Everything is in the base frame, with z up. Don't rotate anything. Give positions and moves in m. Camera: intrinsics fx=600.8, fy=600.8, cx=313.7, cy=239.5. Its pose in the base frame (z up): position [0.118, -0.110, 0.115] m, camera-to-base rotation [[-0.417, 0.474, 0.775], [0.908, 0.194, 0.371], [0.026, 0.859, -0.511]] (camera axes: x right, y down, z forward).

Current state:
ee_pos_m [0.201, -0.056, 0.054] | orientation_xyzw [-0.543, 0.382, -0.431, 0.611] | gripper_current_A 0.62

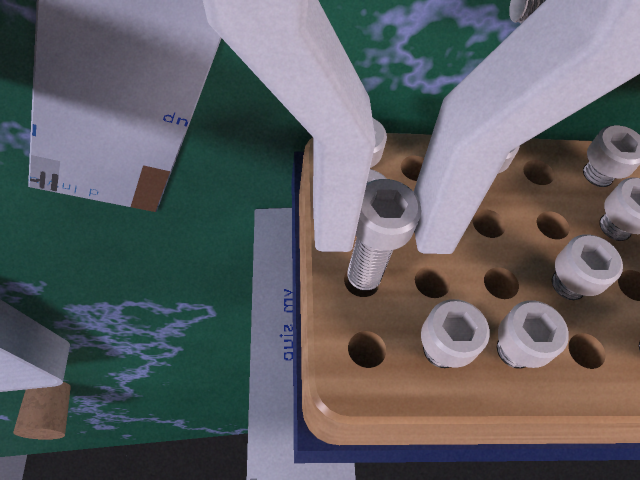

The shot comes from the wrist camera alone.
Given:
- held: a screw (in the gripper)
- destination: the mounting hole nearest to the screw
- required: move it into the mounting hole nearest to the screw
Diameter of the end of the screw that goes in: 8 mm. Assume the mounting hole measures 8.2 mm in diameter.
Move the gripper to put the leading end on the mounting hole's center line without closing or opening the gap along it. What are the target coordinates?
[0.201, -0.056, 0.054]
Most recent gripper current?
0.62 A
